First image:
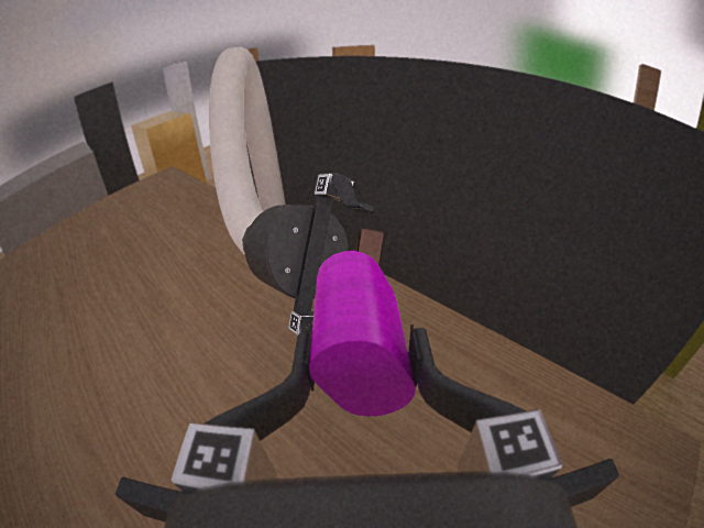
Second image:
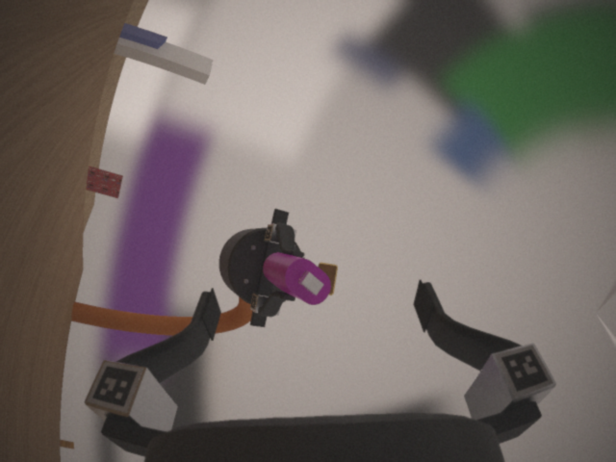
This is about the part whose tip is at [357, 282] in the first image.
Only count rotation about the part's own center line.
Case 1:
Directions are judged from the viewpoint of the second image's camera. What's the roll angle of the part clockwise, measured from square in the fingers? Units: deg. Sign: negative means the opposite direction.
26
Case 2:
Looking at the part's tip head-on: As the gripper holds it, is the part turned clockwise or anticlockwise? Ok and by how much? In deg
Clockwise, 26°
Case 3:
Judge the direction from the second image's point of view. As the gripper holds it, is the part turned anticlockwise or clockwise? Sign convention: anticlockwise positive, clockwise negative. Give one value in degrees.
-26
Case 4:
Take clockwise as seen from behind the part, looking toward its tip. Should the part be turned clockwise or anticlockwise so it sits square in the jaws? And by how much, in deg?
Clockwise, 26°
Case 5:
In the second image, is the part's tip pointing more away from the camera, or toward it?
Toward
